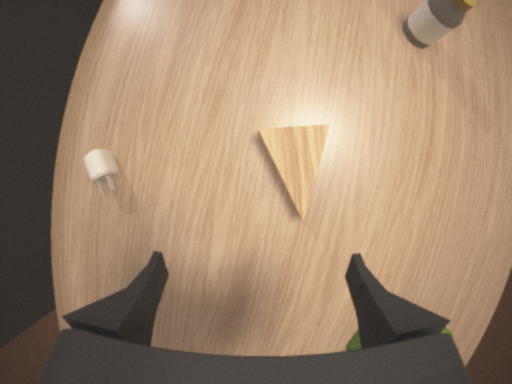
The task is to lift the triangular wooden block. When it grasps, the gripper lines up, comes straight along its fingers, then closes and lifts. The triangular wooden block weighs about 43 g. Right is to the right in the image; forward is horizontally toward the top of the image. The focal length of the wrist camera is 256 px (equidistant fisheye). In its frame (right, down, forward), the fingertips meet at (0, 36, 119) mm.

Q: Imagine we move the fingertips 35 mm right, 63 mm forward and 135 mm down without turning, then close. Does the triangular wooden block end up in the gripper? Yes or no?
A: Yes

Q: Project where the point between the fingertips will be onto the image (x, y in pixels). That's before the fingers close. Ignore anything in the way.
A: (293, 153)

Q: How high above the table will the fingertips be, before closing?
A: 8 mm

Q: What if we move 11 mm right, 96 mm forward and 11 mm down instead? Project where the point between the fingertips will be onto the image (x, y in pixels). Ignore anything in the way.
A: (278, 74)

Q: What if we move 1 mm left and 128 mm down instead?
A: (256, 217)

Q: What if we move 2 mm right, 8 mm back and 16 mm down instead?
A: (260, 269)

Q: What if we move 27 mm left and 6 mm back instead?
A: (201, 278)
